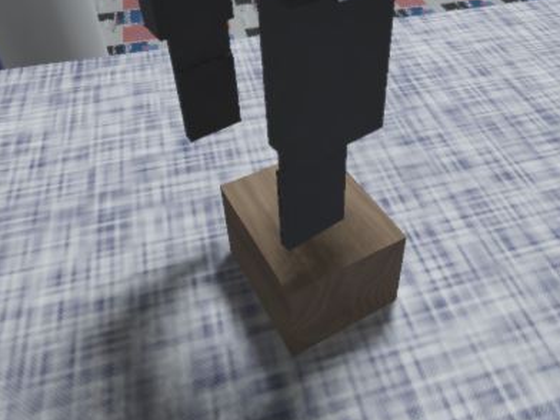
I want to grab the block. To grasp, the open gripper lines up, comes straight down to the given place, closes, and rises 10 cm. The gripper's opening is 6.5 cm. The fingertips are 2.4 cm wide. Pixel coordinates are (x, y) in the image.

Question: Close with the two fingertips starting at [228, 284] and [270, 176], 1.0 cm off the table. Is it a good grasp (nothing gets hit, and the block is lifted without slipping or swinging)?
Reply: No.
